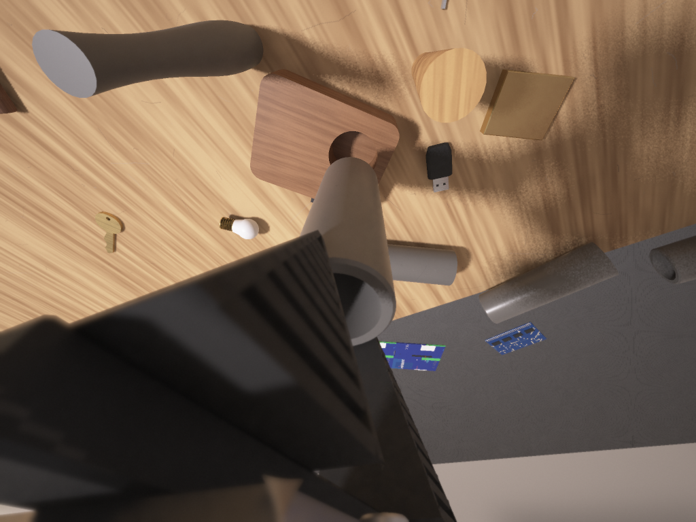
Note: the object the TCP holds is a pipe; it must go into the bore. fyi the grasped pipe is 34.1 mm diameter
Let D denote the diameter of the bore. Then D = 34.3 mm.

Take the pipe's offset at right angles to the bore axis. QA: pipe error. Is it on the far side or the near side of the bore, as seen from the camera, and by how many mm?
Far side, 5.1 mm

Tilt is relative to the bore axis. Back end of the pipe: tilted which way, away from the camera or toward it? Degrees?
Toward the camera, 7°

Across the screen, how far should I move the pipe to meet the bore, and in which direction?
1.1 mm to the left

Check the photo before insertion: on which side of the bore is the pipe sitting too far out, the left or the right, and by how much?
The right, 1.1 mm

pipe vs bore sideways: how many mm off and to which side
1.1 mm, right
